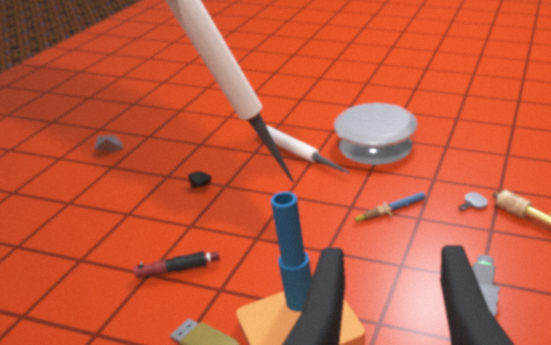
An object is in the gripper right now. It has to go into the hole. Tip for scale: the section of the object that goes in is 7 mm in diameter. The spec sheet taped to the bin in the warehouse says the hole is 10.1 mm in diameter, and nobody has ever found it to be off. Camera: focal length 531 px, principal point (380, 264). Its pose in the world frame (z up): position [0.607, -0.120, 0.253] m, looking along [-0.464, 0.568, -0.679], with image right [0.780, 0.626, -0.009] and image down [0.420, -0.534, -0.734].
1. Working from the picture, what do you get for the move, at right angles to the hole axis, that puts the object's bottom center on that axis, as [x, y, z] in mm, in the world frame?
[-4.0, -4.5, 0.0]
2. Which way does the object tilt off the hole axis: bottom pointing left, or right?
Right
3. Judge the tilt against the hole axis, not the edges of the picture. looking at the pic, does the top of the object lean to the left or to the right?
left
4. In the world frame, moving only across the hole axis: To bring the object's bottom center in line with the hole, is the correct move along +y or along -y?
-y
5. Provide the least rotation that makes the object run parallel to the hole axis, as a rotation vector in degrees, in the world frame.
[-15, 13, 0]
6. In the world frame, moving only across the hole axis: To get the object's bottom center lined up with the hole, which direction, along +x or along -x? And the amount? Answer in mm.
-x, 4.0 mm
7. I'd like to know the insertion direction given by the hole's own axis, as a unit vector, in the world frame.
[0.00, 0.00, -1.00]
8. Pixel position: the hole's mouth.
(283, 198)
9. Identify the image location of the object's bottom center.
(292, 181)
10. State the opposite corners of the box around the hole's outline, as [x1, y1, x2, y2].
[274, 193, 293, 204]
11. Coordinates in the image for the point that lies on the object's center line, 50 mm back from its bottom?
(242, 97)
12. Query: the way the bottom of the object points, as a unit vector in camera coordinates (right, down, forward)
[0.34, 0.64, 0.68]
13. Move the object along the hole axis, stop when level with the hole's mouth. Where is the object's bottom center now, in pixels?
(295, 197)
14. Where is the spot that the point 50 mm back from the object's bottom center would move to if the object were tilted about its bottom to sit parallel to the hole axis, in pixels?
(279, 88)
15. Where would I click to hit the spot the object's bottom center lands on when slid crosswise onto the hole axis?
(281, 182)
